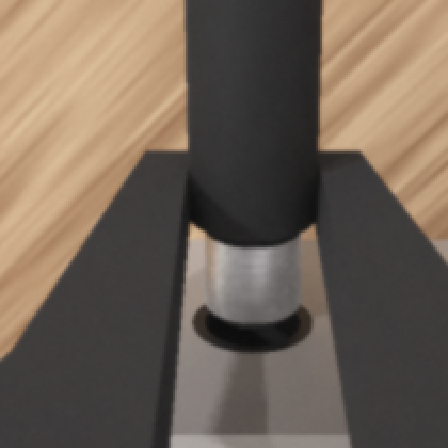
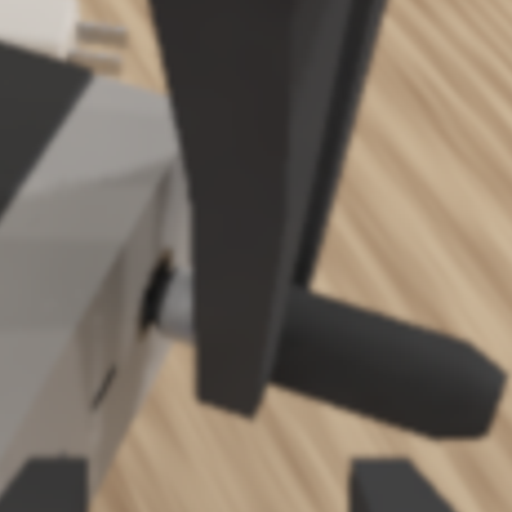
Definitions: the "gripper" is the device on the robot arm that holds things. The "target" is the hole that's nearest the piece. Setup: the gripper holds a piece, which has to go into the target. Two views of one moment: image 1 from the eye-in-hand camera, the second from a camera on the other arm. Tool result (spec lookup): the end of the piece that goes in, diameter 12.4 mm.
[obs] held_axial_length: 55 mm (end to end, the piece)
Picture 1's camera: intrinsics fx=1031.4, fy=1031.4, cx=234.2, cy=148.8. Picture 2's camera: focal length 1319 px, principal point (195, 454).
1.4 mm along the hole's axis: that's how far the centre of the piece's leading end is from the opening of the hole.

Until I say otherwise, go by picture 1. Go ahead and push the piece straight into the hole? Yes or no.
Yes. It's lined up and straight, so guide it straight in.
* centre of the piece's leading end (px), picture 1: (252, 312)
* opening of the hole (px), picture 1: (252, 321)
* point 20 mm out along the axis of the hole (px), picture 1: (253, 180)
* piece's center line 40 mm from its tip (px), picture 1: (253, 10)
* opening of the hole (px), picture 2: (154, 294)
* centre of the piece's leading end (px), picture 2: (162, 296)
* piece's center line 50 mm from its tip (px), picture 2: (468, 397)
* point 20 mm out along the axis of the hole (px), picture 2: (273, 333)
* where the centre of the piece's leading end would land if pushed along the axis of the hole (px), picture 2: (154, 294)
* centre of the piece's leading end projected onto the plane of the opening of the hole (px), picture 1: (252, 321)
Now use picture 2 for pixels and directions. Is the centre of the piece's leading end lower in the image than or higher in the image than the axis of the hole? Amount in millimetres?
higher, 0.1 mm
